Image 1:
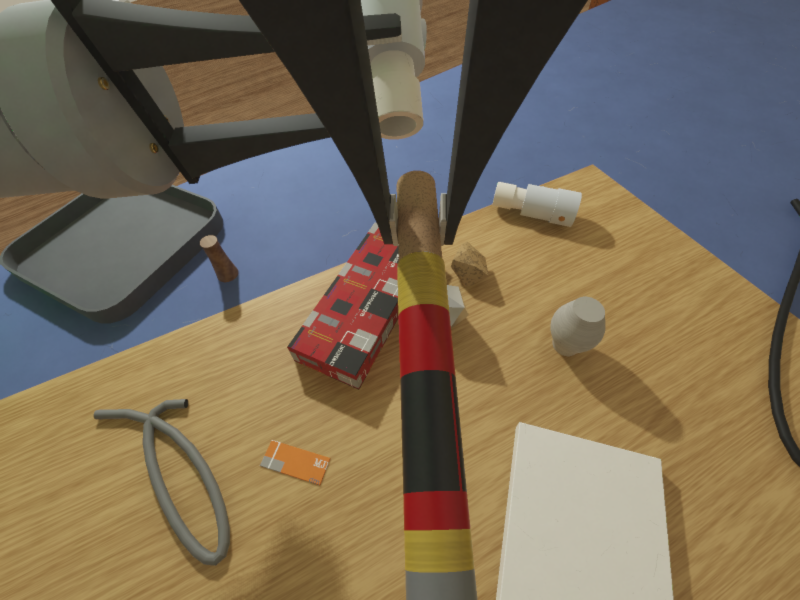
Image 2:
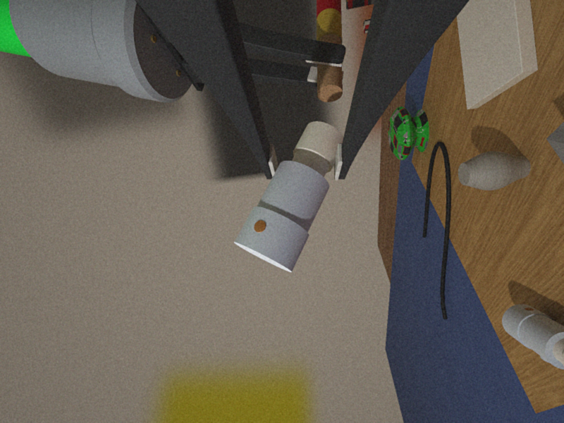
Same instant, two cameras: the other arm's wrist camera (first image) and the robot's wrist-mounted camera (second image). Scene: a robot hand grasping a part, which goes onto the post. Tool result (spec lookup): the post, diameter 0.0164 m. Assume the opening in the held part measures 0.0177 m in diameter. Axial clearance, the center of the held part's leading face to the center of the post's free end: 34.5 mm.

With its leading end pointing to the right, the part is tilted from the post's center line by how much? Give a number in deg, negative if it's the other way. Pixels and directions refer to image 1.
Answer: +2
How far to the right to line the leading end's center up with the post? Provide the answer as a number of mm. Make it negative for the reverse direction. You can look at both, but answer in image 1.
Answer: +7.0
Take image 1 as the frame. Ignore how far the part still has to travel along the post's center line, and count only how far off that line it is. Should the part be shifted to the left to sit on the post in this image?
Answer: No
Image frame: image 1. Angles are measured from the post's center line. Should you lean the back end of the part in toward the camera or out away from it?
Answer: away
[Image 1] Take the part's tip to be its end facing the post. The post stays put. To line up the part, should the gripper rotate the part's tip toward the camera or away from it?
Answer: Rotate the tip 24° toward the camera.
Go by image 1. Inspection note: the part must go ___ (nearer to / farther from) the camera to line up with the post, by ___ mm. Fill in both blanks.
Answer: Farther from, 3.1 mm
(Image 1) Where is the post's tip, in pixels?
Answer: [415, 185]
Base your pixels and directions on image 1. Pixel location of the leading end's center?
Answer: [397, 126]
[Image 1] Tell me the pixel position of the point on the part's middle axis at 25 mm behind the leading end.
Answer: [392, 75]
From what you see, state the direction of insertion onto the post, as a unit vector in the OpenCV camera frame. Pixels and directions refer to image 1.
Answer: [0.03, 0.87, -0.49]
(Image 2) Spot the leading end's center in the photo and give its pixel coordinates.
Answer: [325, 135]
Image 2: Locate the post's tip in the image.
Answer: [329, 93]
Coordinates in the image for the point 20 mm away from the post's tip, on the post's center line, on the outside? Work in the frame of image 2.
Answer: [330, 120]
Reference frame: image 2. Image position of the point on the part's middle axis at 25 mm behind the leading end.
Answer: [307, 170]
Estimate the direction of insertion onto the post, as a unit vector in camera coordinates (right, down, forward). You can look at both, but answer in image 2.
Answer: [0.04, -0.96, 0.28]
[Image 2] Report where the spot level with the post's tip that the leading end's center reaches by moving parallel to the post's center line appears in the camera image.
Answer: [325, 86]
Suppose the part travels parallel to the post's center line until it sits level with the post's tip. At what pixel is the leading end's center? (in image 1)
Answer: [399, 180]
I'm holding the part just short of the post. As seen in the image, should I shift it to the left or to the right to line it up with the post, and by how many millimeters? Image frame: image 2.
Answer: To the right, 2.9 mm
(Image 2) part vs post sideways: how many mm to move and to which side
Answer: 2.9 mm, right
